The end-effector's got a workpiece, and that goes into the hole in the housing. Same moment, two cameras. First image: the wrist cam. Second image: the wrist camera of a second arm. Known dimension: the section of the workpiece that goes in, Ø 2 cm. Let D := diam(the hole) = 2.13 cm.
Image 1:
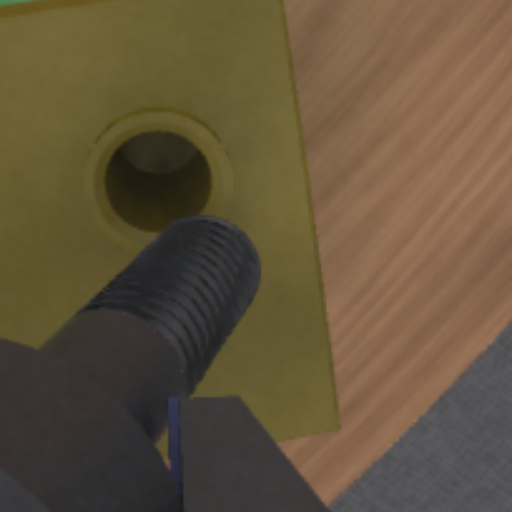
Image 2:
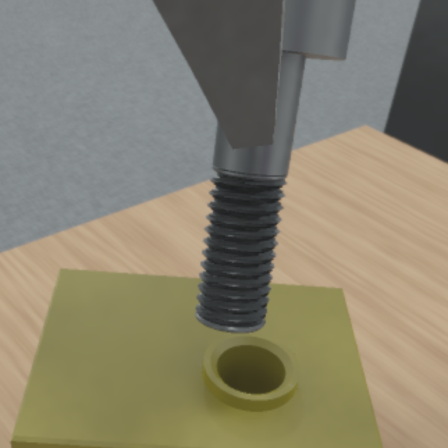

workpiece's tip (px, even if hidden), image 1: [208, 265]
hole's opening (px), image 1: [158, 185]
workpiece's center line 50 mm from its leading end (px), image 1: [89, 405]
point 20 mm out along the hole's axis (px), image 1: [158, 216]
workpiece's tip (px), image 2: [229, 320]
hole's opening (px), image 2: [251, 364]
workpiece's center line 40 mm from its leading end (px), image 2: [249, 174]
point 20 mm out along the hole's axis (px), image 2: [261, 314]
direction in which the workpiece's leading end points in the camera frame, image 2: [-0.10, 0.94, 0.33]
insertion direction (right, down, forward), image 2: [-0.07, 0.77, 0.63]
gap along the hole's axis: 23 mm
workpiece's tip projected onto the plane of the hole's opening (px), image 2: [221, 379]
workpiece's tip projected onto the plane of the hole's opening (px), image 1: [202, 224]
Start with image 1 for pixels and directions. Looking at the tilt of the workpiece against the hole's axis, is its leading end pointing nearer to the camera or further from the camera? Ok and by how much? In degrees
0°
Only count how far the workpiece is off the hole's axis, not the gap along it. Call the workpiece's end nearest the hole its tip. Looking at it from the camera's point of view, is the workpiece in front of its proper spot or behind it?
behind
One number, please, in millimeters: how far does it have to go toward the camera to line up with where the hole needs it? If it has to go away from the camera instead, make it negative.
+9 mm
